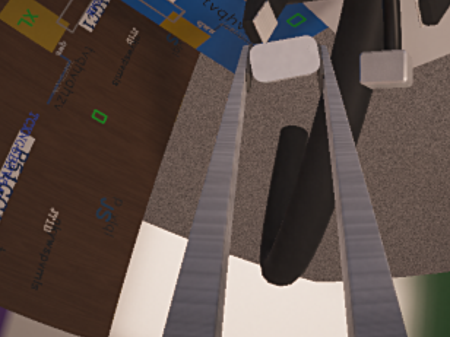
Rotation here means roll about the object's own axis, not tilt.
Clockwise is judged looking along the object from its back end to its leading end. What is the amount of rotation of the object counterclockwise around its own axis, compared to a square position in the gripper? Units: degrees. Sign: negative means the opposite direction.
10
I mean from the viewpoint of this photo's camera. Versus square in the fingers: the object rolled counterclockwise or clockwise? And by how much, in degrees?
counterclockwise, 10°
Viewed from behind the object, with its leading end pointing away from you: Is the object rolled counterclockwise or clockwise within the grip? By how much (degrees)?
counterclockwise, 10°
